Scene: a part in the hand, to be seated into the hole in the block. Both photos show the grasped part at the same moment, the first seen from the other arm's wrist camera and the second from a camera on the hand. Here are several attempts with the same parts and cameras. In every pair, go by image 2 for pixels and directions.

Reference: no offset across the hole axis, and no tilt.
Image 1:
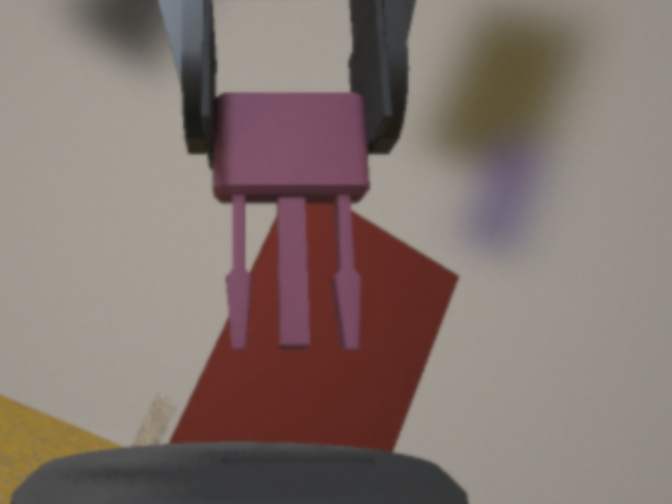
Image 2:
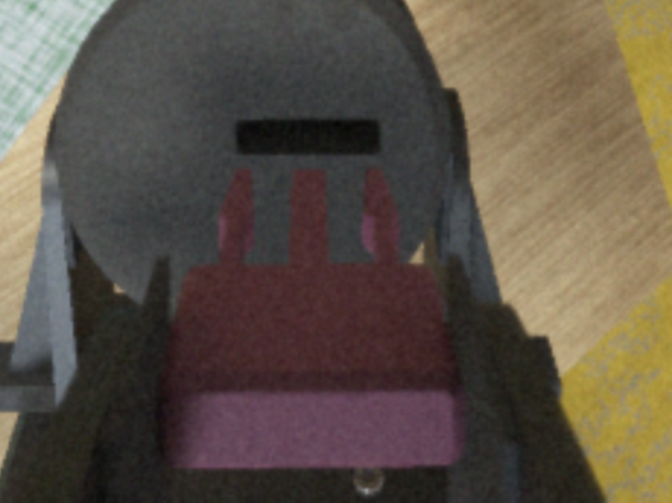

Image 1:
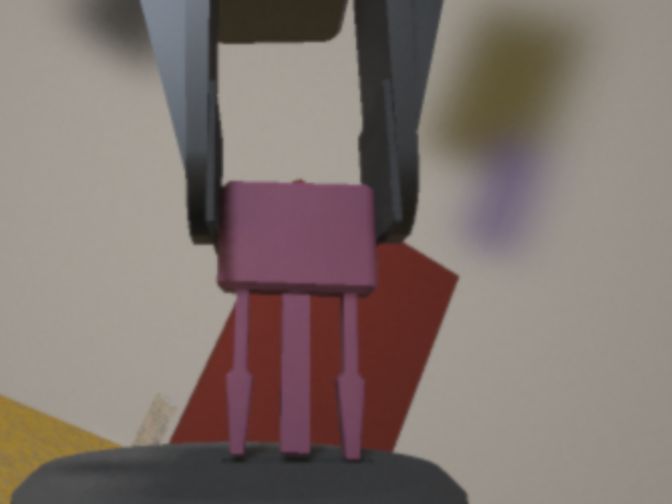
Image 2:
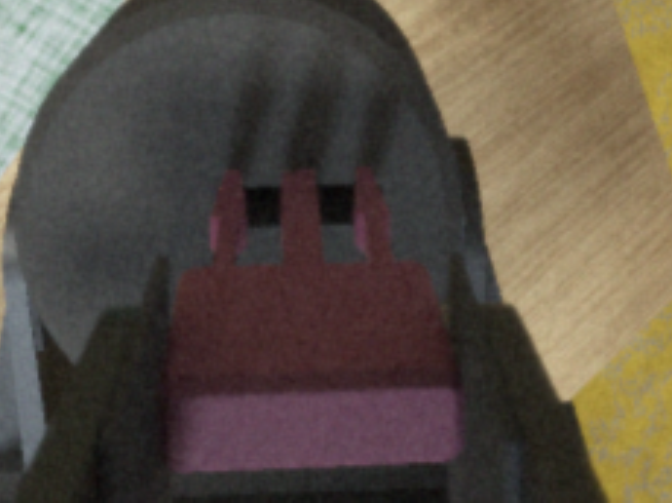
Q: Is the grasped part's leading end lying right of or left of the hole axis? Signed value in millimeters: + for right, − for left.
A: -0.3
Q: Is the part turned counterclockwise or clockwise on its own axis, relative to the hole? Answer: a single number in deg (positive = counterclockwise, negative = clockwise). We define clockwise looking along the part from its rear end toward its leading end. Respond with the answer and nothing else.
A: -1
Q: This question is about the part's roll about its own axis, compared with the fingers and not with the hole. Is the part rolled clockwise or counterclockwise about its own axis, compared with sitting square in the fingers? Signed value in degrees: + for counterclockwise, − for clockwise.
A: 0
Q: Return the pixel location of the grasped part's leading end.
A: [298, 186]
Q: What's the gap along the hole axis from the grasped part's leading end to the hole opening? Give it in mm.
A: 0.5 mm

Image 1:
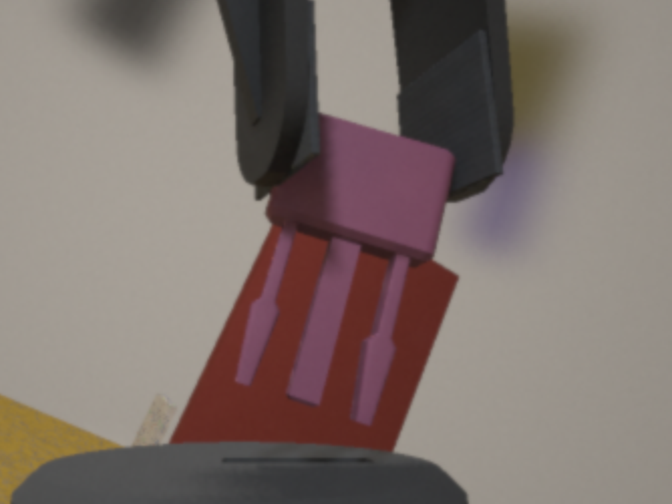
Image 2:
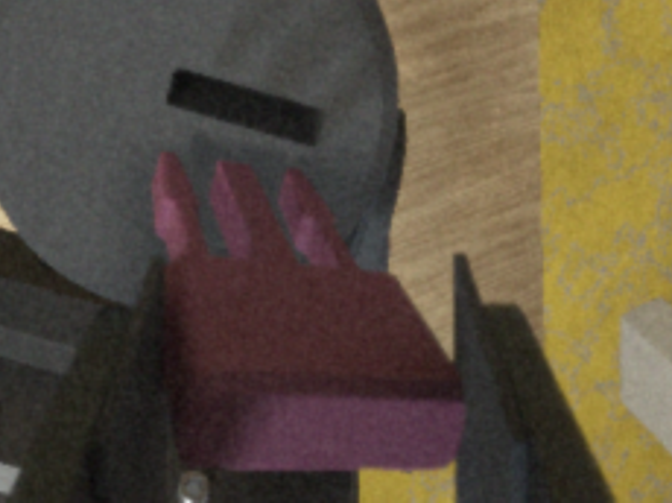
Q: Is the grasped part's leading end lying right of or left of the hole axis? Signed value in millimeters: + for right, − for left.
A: -0.5
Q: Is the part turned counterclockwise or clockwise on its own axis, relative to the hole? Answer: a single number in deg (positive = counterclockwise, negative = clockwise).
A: +1
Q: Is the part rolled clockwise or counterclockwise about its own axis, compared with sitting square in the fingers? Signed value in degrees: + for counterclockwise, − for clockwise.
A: -16
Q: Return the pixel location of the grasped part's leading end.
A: [228, 178]
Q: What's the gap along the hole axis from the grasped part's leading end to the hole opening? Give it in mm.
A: 7.5 mm
